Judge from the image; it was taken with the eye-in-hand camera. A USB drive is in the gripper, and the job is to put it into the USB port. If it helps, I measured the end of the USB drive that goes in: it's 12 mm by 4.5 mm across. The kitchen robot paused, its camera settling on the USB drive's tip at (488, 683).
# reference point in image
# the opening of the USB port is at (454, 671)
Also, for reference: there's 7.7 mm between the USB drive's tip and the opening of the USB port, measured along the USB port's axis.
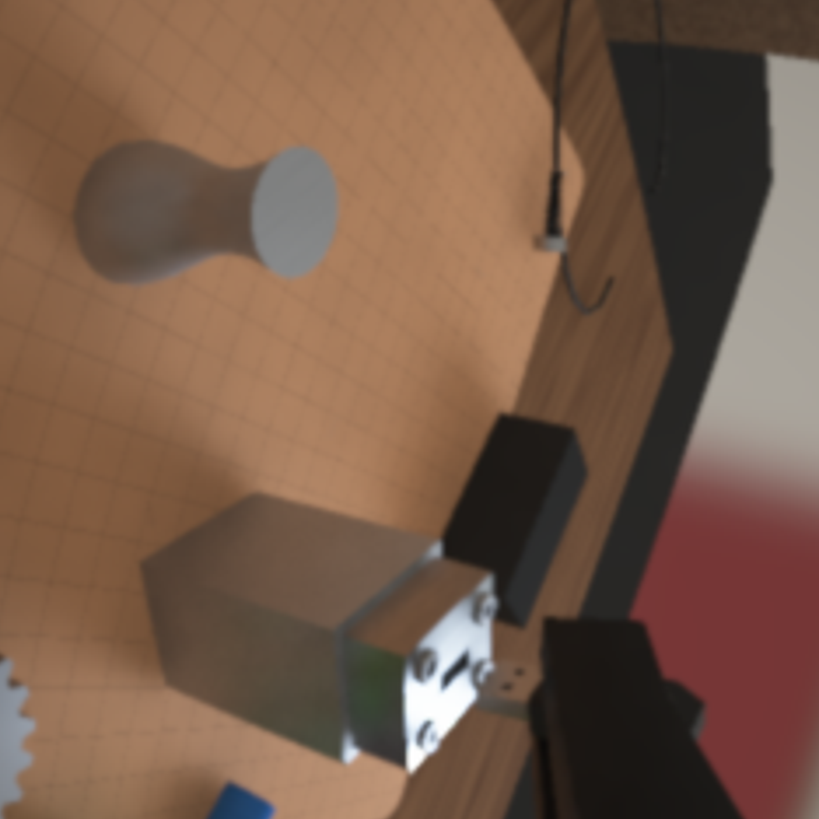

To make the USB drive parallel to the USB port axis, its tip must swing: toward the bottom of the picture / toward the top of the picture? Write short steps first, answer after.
Tip at (488, 683)
30 mm back along its center line: (633, 714)
If it were straight, that would be at (632, 731)
The difference has a component of 16.1 px toward the top of the picture
At about 5.42 px/mm, that's 16.1 / 5.42 = 3.0 mm
Its back end leans asin(3.0 / 30) = 6° that way, so its tip points toward the bottom of the picture
Answer: up
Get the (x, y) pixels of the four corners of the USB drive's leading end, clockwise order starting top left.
(501, 658), (502, 676), (475, 709), (472, 690)
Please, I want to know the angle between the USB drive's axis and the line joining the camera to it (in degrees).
65°
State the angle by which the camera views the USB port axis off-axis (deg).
67°
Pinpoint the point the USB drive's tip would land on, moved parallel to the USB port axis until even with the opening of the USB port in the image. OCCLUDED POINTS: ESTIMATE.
(453, 671)
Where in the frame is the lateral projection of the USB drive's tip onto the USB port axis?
(488, 683)
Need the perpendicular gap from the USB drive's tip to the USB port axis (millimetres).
0.2 mm
